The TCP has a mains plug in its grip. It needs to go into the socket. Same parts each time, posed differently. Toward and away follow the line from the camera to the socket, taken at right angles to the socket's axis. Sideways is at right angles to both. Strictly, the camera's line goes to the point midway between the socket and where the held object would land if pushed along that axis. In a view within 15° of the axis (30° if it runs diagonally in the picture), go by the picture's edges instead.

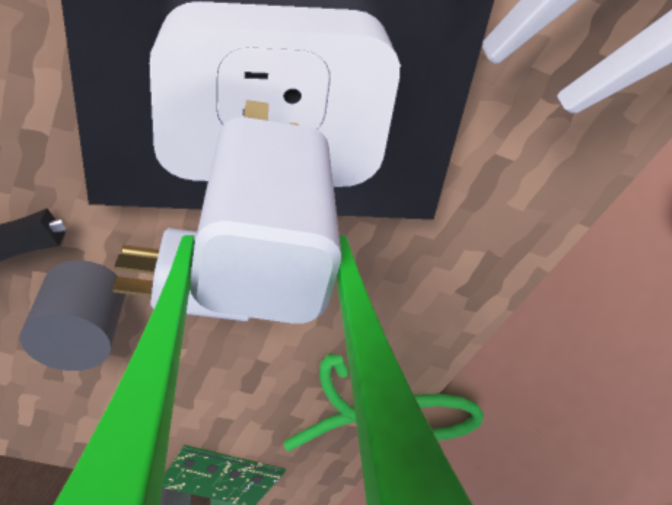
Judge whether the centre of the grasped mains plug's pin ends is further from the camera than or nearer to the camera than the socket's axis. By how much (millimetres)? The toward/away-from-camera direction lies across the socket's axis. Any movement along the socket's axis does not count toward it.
further, 2.2 mm
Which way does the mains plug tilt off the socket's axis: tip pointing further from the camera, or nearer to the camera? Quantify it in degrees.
further, 3°
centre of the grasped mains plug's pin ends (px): (272, 125)

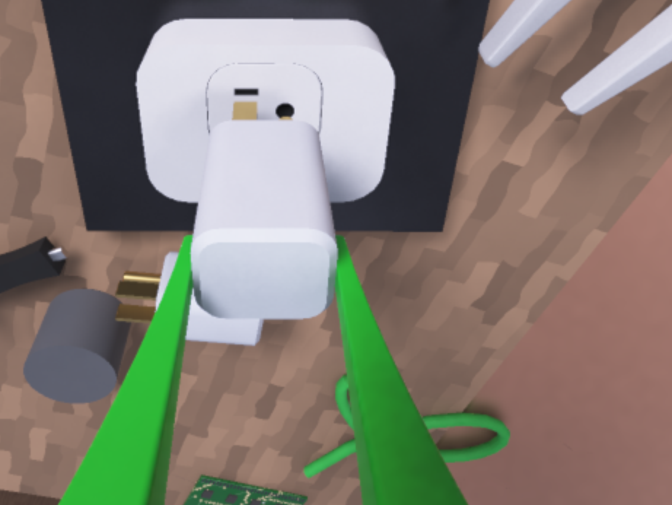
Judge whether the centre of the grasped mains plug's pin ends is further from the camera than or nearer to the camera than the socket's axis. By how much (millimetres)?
0.0 mm
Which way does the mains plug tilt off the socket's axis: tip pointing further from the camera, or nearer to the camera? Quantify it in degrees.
0°
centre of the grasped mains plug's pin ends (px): (264, 122)

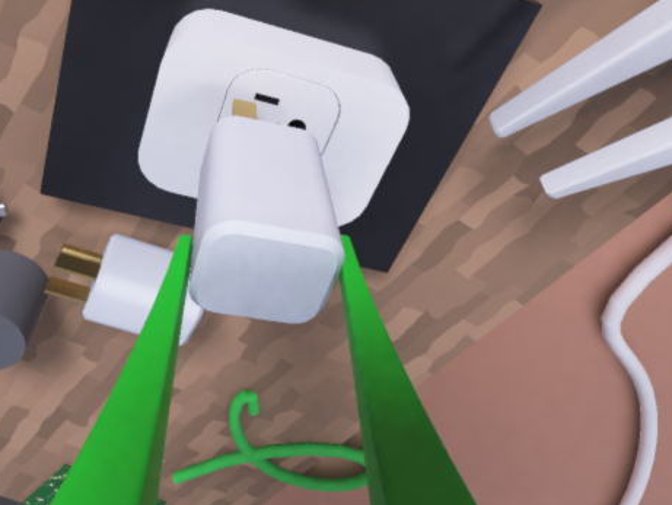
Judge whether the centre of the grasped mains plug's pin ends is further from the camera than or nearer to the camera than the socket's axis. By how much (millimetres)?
nearer, 2.0 mm
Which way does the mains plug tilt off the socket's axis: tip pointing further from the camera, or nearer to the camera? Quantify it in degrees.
further, 1°
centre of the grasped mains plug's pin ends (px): (256, 125)

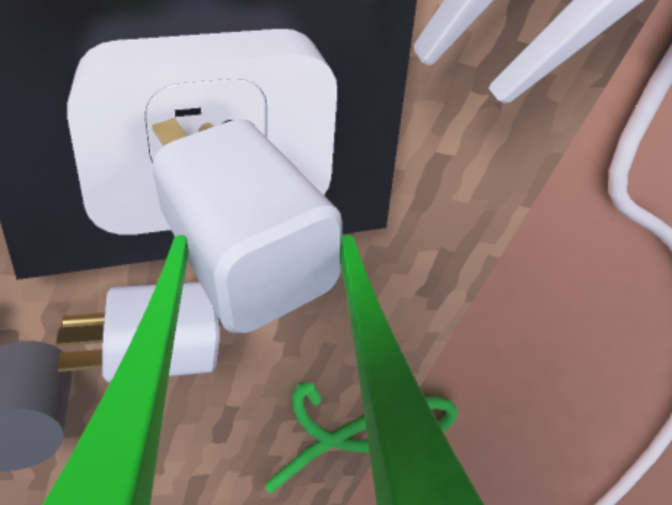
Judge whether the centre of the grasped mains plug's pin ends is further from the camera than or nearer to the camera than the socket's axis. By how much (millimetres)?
nearer, 0.7 mm
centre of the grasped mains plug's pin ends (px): (185, 136)

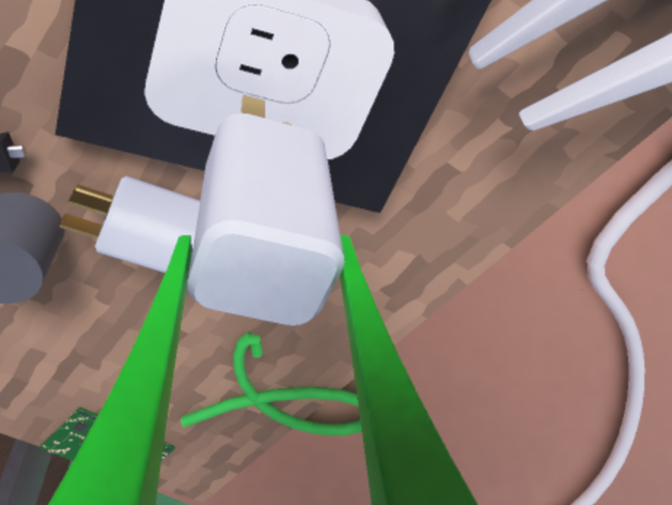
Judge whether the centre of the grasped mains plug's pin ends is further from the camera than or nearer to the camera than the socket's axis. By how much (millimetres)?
further, 8.1 mm
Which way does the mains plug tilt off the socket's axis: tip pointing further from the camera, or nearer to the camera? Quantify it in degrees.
0°
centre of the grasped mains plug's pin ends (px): (264, 122)

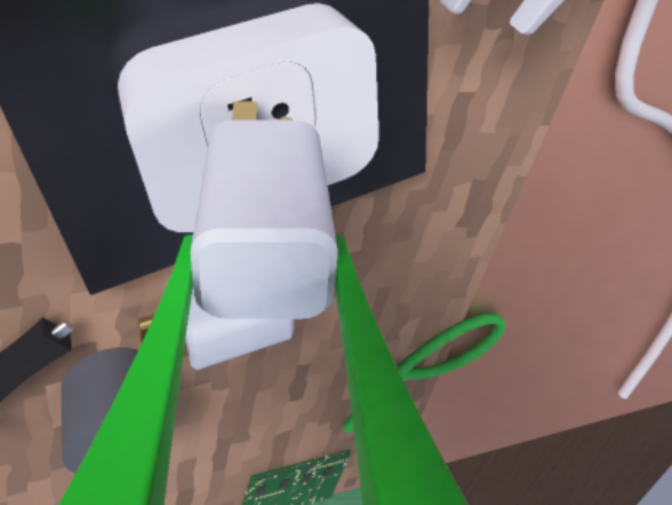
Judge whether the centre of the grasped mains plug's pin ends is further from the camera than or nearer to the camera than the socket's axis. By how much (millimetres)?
further, 0.1 mm
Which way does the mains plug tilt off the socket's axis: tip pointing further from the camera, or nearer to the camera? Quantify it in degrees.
further, 10°
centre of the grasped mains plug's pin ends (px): (264, 122)

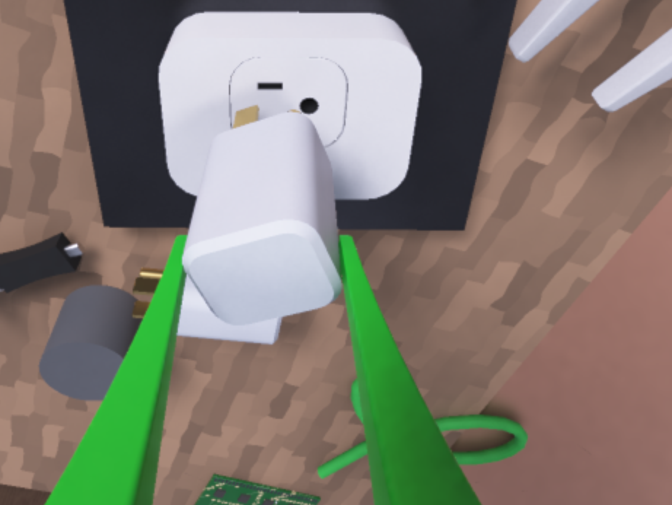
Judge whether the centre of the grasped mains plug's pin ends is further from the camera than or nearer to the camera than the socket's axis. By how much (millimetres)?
further, 2.3 mm
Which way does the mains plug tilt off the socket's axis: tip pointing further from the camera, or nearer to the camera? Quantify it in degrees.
0°
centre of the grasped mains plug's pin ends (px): (273, 122)

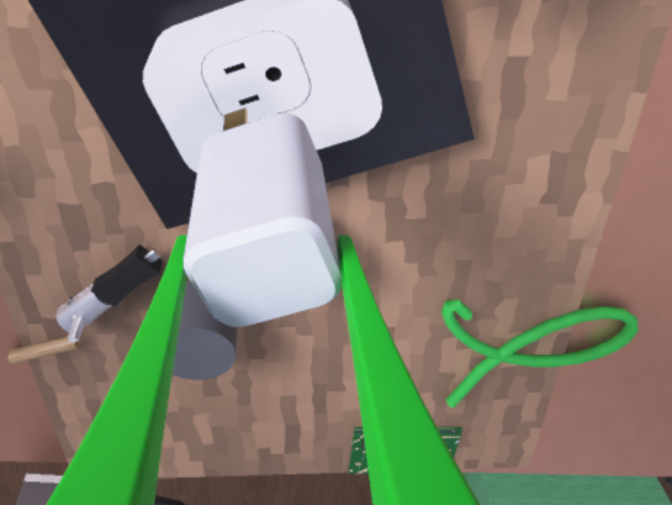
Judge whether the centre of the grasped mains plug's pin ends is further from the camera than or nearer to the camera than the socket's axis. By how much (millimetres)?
nearer, 1.9 mm
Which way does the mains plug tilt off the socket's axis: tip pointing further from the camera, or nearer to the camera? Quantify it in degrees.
further, 1°
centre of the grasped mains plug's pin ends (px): (262, 125)
